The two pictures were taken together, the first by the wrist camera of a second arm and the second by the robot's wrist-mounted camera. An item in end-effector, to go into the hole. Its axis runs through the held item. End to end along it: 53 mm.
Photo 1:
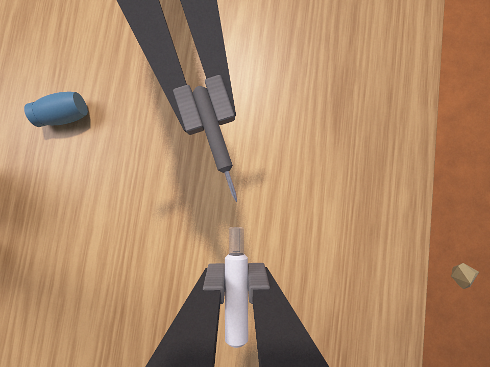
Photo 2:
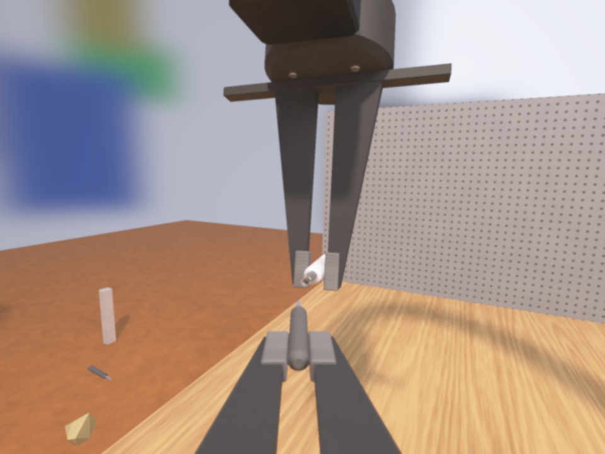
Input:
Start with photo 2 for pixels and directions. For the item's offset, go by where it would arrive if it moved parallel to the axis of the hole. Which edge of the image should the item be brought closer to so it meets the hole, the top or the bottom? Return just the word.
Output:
top
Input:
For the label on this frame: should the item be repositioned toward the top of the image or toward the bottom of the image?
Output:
Top
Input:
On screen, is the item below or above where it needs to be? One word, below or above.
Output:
below
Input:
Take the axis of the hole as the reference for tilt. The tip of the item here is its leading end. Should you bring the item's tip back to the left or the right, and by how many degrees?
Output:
The right, 18°
